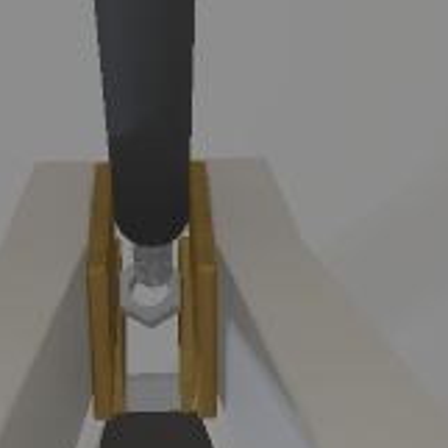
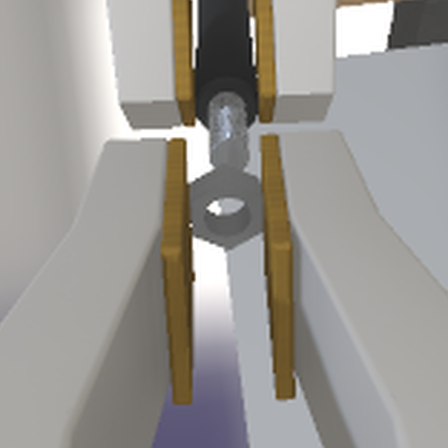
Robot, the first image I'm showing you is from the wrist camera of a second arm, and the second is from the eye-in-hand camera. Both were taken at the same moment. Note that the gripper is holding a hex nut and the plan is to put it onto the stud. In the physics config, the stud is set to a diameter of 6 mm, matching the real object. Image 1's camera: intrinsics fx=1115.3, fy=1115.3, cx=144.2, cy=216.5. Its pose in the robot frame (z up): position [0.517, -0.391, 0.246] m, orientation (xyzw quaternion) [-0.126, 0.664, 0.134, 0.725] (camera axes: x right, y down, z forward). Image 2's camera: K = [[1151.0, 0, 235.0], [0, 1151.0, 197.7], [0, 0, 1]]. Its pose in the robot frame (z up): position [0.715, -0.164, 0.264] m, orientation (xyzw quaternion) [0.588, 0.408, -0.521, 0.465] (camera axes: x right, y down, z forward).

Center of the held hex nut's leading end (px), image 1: (149, 286)
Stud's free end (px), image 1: (153, 271)
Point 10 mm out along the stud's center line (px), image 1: (154, 297)
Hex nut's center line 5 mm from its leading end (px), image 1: (151, 295)
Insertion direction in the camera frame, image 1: [-0.02, -0.47, -0.88]
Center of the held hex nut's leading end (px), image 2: (224, 195)
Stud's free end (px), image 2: (229, 157)
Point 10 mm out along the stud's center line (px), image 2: (230, 189)
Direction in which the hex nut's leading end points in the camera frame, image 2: [-0.08, -0.57, 0.82]
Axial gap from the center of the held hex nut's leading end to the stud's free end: 9.0 mm
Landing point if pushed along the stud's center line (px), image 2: (223, 166)
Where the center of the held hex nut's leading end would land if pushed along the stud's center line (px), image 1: (148, 262)
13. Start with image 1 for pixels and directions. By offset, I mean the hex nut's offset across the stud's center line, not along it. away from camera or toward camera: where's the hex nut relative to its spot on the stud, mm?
away from camera, 1.5 mm
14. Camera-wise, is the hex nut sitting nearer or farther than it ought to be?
farther
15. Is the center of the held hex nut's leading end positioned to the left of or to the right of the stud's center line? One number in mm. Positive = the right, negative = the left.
-0.8
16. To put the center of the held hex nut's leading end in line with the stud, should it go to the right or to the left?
Right
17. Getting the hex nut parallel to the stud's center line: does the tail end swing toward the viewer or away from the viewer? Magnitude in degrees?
Toward, 8 deg
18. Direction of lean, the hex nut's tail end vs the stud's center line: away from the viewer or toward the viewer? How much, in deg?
Away, 8 deg
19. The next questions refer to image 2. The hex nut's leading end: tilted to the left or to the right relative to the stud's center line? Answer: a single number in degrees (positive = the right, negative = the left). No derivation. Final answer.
-3
